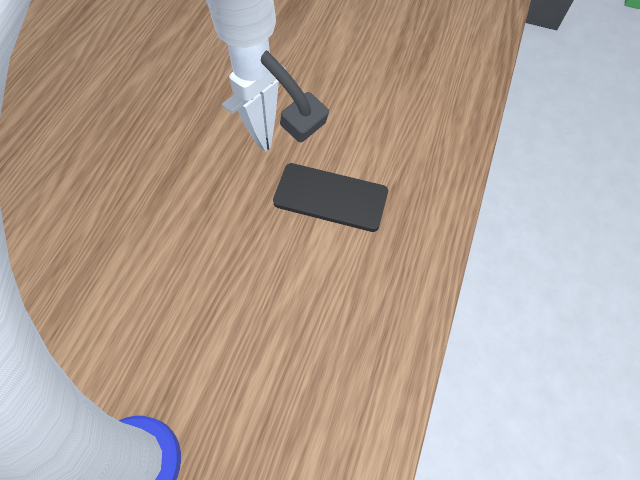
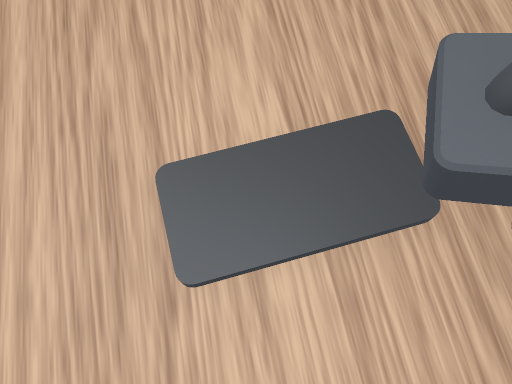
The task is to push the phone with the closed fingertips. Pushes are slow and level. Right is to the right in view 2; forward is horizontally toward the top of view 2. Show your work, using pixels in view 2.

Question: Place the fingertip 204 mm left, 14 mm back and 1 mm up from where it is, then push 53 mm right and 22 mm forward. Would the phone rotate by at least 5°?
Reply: Center of mass: [295, 192]
Path: [138, 254] to [241, 214]
The line of the push goes through the center of mass.
That leaves almost no lever to turn it.
Answer: No.
